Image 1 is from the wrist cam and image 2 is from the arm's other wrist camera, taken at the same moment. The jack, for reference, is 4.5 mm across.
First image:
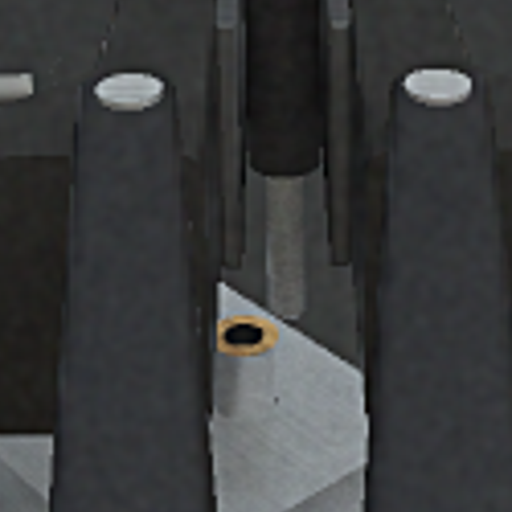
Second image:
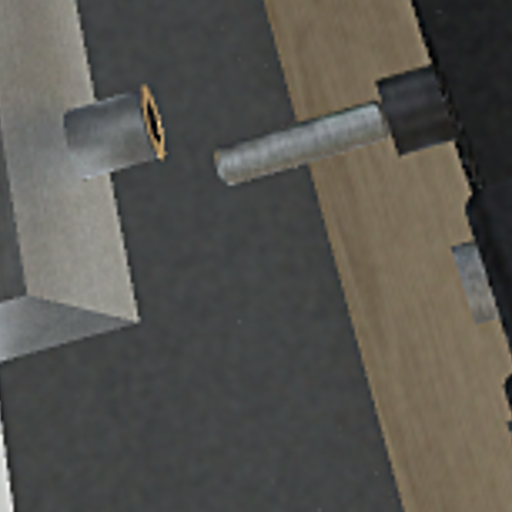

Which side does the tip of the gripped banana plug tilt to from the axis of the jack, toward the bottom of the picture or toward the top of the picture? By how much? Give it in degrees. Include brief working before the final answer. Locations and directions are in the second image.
Tip at [218, 167]
20 mm back along its center line: [405, 112]
If it were straight, that would be at [405, 112]
The difference has a component of 0.0 px toward the top of the picture
At about 10.48 px/mm, that's 0.0 / 10.48 = 0.0 mm
Its back end leans asin(0.0 / 20) = 0° that way
Answer: 0 degrees
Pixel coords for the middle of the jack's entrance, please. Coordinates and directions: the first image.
[243, 335]
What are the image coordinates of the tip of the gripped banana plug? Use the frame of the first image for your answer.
[286, 311]
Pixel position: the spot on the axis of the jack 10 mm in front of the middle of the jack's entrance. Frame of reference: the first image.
[241, 256]
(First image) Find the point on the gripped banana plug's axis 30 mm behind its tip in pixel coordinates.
[282, 53]
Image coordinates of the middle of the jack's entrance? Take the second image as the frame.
[152, 121]
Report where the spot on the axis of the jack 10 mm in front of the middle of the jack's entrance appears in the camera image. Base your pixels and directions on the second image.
[244, 95]
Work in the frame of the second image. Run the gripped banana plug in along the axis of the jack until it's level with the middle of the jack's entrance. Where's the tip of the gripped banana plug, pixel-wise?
[168, 181]
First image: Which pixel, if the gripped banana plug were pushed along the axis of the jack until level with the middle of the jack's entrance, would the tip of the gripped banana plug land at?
[287, 354]
